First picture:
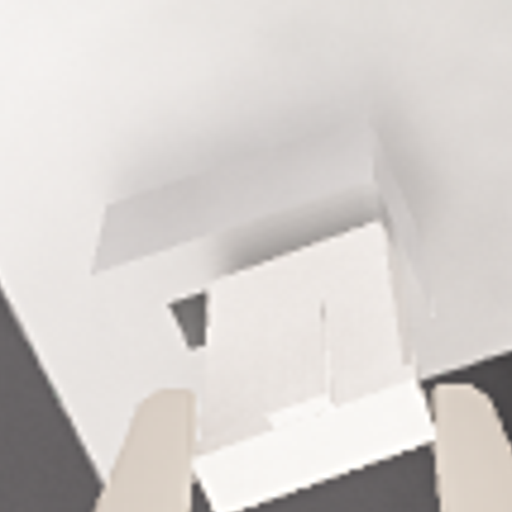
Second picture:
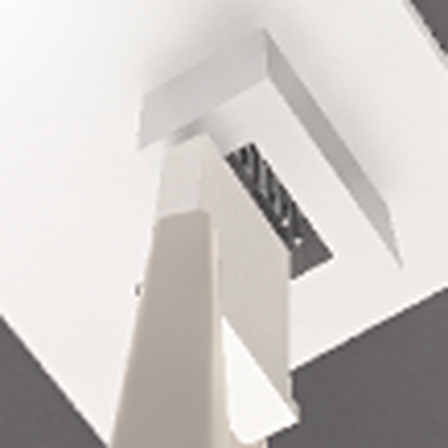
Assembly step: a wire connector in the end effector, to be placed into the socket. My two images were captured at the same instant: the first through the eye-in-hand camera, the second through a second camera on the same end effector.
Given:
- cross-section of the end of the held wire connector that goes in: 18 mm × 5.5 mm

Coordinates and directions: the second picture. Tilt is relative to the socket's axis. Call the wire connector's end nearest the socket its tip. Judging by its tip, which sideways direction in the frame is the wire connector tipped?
Right

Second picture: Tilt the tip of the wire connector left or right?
Left

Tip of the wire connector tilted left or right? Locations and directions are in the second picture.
Right

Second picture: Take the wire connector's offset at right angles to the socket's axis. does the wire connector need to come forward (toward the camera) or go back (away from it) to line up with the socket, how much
back, 3 mm

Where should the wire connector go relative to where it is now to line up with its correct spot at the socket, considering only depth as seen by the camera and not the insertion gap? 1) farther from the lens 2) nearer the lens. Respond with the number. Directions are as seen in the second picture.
1

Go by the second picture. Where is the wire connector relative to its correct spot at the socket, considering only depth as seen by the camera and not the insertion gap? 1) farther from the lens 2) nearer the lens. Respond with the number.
2

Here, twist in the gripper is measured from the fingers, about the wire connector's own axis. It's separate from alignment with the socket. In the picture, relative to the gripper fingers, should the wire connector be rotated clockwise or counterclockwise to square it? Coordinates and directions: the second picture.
It should be rotated clockwise.

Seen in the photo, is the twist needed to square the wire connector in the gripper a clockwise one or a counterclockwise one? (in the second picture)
It's a clockwise twist.

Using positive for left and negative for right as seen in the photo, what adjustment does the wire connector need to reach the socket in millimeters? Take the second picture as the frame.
-5 mm
